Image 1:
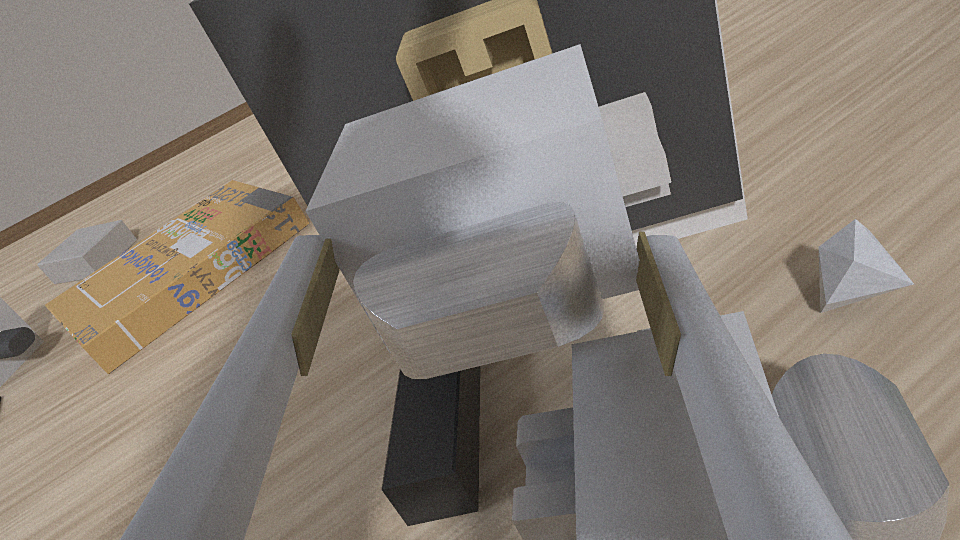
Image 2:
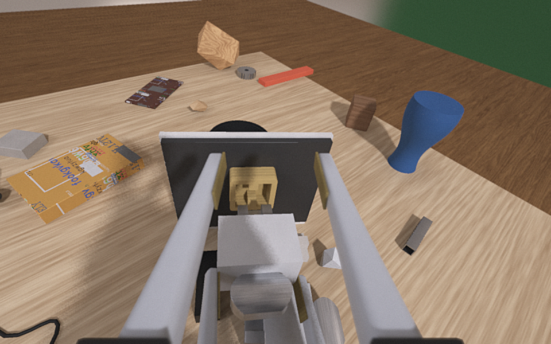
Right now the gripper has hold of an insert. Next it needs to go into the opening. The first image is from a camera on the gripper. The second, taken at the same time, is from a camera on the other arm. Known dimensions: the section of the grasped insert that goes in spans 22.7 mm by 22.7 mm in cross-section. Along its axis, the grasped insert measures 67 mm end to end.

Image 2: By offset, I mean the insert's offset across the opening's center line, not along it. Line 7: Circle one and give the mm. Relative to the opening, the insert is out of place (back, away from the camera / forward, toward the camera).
Back, away from the camera, 2 mm

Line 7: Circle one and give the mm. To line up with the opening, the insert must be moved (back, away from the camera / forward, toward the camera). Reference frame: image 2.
Forward, toward the camera, 2 mm

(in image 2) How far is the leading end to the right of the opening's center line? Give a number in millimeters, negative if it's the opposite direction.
-1

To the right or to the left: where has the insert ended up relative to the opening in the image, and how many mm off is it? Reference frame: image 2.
To the left, 1 mm

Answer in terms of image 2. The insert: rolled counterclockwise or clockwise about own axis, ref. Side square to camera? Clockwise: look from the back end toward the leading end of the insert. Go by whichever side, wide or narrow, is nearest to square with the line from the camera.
Clockwise

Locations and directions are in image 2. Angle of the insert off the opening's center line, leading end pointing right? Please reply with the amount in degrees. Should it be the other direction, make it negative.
1.3

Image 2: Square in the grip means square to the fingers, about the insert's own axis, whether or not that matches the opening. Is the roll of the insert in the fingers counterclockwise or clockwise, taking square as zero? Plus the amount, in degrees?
19.5° counterclockwise

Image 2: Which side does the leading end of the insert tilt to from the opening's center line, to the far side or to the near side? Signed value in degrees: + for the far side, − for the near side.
0.2

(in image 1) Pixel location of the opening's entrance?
x=488, y=96

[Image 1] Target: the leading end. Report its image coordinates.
x=487, y=132

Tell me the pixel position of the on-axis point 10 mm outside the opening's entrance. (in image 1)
x=488, y=113

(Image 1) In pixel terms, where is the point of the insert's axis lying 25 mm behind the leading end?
x=484, y=189

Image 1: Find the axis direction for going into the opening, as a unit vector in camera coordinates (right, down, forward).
[0.00, -0.59, 0.81]

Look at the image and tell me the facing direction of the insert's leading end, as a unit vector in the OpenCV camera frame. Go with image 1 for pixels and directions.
[0.02, -0.60, 0.80]

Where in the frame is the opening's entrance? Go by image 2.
x=252, y=195

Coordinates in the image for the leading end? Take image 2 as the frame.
x=253, y=214

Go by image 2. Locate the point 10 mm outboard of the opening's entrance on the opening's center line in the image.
x=254, y=206

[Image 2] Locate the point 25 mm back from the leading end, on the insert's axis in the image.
x=256, y=245

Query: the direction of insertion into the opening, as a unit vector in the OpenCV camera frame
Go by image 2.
[-0.14, -0.69, 0.71]

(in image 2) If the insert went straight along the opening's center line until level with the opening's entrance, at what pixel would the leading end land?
x=251, y=197

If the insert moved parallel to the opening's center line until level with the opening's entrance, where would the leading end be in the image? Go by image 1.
x=487, y=105
